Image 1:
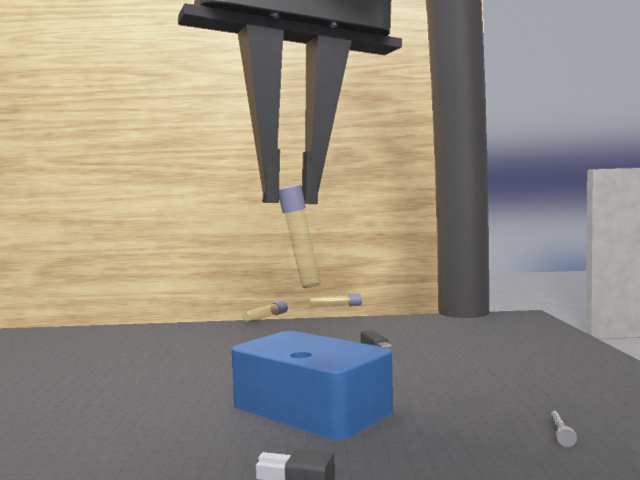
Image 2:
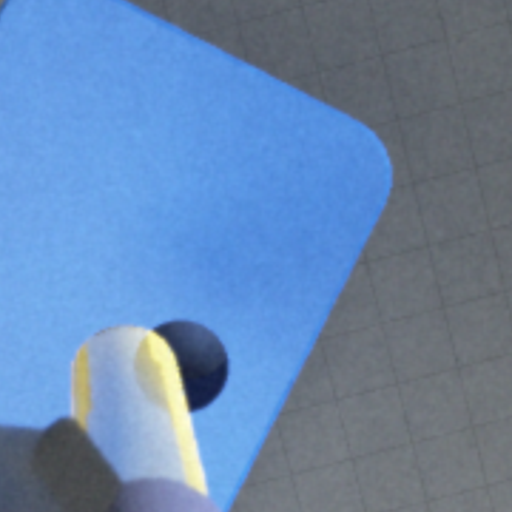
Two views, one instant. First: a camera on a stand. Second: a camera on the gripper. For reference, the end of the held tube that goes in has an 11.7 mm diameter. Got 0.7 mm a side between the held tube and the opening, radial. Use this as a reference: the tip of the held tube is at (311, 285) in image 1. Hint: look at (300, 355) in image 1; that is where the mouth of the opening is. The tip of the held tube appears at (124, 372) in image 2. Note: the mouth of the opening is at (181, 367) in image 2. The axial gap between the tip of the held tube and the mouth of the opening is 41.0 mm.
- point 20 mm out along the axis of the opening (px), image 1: (299, 321)
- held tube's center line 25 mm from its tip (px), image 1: (302, 244)
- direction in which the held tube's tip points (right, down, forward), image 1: [0.22, 0.96, 0.16]
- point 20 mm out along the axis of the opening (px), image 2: (174, 395)
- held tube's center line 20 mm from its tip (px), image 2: (133, 440)
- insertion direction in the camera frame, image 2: [-0.04, -0.21, 0.98]
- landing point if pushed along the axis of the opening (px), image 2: (147, 318)
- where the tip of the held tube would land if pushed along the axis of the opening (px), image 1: (313, 353)

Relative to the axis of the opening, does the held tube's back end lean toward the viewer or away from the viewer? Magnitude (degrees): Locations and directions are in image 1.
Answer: 4.3 deg toward

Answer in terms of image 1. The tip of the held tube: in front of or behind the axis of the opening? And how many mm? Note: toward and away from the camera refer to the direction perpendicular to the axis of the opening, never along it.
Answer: 2.5 mm behind

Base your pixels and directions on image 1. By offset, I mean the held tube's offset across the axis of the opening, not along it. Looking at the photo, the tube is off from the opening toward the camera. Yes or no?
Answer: No

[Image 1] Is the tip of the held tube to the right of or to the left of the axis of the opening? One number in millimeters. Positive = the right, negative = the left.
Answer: 7.7

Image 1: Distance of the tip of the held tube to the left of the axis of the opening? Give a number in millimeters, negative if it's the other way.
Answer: -7.7

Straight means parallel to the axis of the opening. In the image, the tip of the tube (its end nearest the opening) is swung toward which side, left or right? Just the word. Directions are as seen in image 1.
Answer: right

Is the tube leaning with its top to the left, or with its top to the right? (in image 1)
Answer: Top to the left

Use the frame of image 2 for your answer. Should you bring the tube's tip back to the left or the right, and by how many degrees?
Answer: The right, 7.0°

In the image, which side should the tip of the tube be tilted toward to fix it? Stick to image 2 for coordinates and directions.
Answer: Right
